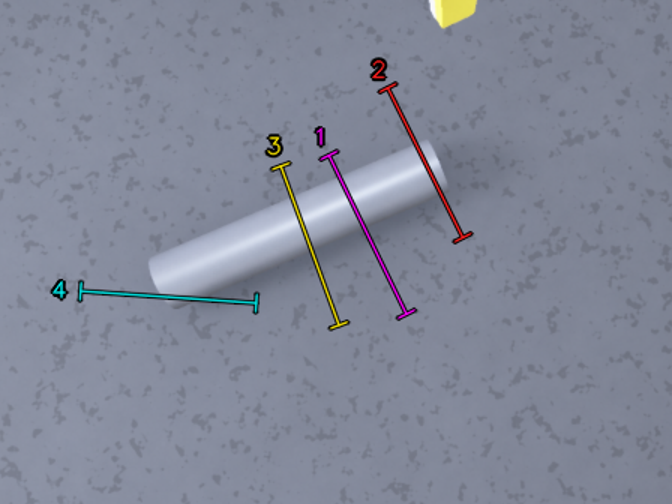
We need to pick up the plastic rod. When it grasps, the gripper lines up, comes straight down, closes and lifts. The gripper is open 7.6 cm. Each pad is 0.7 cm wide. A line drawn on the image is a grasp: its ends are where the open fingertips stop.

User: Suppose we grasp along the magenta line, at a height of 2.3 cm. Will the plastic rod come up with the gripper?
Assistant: No.
